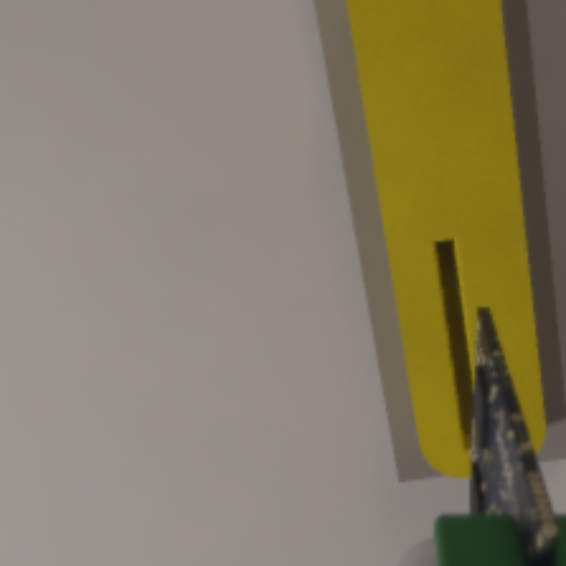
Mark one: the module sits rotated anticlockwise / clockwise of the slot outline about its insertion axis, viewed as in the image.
clockwise
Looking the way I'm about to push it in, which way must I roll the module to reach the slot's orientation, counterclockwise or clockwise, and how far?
Counterclockwise, 9°.
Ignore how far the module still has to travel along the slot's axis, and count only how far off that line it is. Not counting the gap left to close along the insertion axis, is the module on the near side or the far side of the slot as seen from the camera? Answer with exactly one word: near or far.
far
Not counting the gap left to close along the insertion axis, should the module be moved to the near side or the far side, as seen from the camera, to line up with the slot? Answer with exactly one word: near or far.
near
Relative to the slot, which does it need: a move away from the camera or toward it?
toward
